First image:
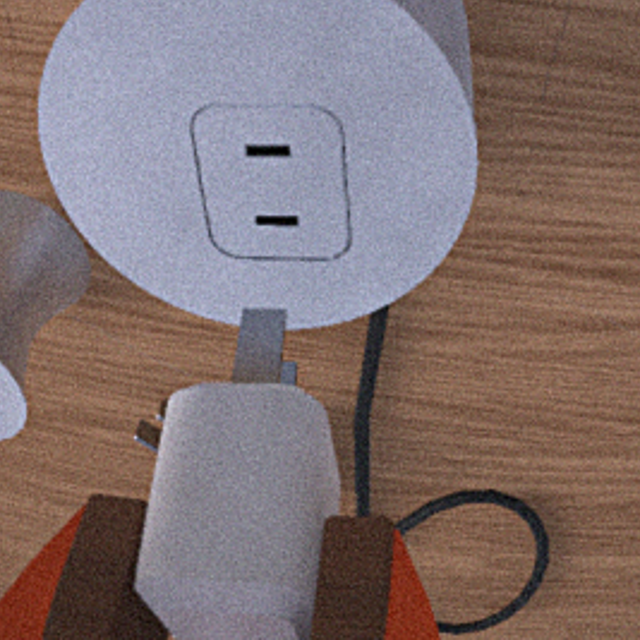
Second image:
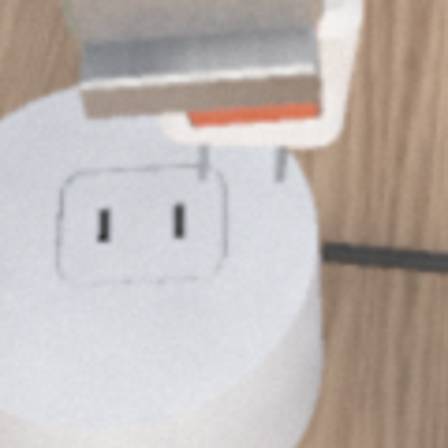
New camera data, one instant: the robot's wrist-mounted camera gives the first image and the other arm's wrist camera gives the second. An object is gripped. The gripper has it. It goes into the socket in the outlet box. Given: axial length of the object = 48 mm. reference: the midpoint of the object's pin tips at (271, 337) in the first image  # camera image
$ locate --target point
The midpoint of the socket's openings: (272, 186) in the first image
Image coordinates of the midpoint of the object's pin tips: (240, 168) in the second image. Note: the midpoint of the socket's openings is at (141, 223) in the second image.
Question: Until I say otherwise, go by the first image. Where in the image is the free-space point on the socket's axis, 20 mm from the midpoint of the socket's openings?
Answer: (248, 271)
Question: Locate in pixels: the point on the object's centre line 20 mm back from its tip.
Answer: (257, 451)
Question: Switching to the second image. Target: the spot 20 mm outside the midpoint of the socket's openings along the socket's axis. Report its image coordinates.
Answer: (130, 154)
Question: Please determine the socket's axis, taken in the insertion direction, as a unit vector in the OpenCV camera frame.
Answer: [0.00, 0.70, 0.71]
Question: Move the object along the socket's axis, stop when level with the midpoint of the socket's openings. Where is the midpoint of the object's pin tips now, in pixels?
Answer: (244, 216)
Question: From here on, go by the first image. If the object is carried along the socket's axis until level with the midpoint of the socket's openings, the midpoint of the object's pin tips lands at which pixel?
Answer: (285, 275)
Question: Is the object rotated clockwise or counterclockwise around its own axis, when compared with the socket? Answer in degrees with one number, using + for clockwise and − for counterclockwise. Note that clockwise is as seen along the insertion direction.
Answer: 0.0
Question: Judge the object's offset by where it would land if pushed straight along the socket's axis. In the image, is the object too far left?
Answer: No
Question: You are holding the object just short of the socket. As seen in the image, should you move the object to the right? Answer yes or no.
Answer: No
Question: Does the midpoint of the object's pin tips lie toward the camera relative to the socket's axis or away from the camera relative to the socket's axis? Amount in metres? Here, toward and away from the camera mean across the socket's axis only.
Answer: Away, 0.0167 m
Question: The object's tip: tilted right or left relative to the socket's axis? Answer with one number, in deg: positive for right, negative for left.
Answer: -4.2
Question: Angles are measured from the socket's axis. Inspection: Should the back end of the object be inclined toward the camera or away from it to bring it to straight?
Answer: The back end should be inclined 6.6° toward the camera.
